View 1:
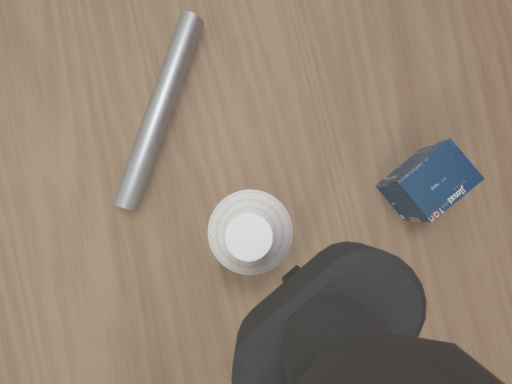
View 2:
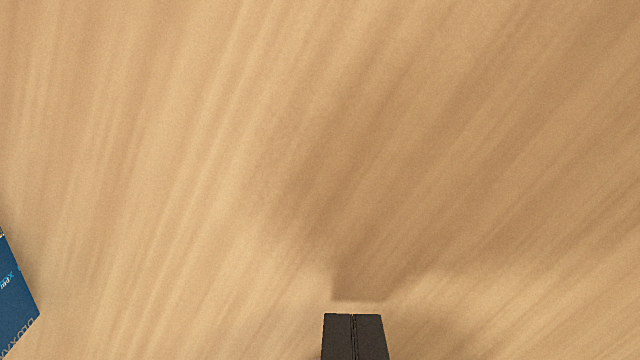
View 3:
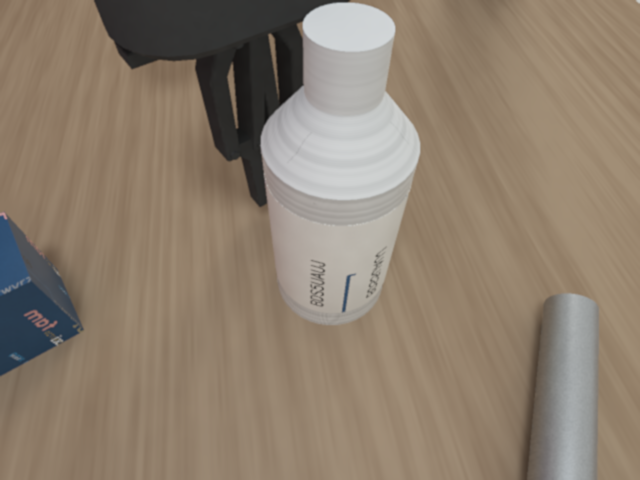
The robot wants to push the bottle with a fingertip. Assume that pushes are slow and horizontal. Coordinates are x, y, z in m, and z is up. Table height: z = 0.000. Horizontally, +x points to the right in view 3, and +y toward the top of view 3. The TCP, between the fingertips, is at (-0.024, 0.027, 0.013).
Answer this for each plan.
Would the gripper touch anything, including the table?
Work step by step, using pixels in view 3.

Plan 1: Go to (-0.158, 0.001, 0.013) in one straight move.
Path of the gripper's tip: (268, 194) to (38, 225)
Height above the table: 0.013 m to 0.013 m
Nothing is in the way.
Answer: No
